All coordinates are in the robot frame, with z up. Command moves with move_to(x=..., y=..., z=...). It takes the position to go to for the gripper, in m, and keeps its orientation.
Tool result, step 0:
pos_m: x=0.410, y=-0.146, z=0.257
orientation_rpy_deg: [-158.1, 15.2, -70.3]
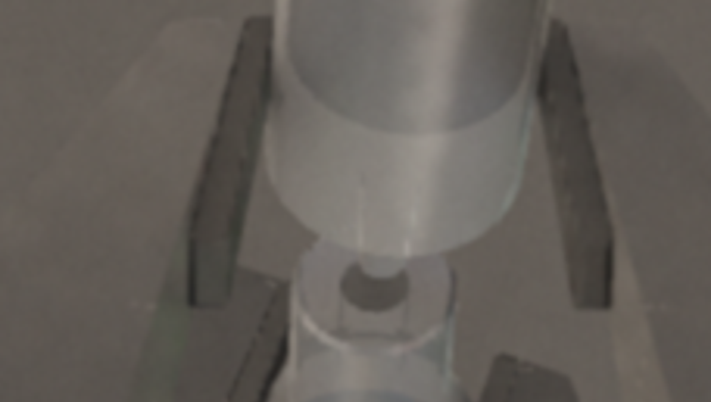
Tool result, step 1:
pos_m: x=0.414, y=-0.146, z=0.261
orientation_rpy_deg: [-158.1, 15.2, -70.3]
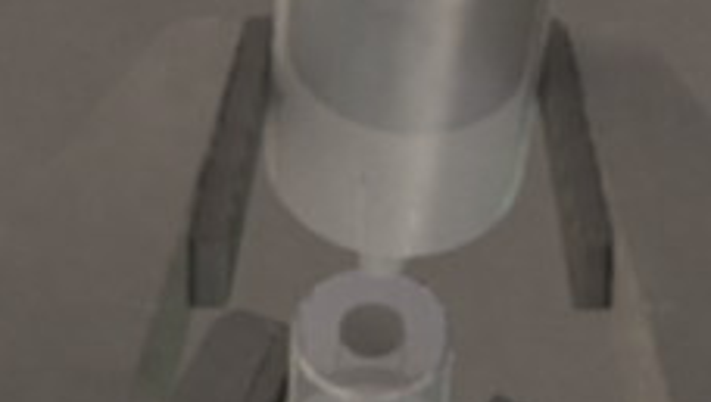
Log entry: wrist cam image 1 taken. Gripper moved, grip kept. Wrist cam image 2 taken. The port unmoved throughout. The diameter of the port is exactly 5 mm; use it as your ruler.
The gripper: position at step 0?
x=0.410, y=-0.146, z=0.257
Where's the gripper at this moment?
x=0.414, y=-0.146, z=0.261
